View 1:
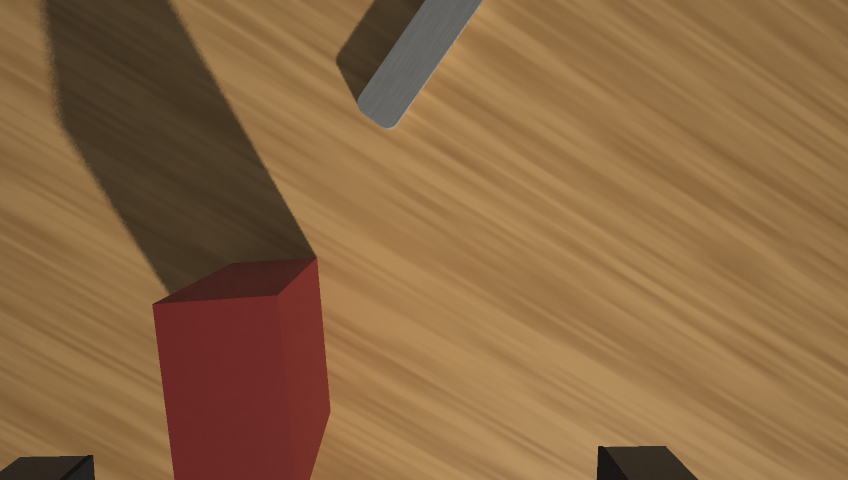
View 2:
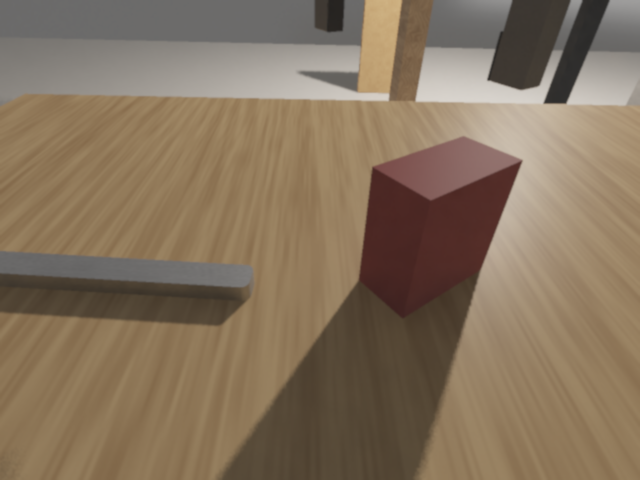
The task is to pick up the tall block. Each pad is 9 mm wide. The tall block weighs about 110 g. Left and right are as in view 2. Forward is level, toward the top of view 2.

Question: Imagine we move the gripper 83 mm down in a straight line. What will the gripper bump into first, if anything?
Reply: The tall block
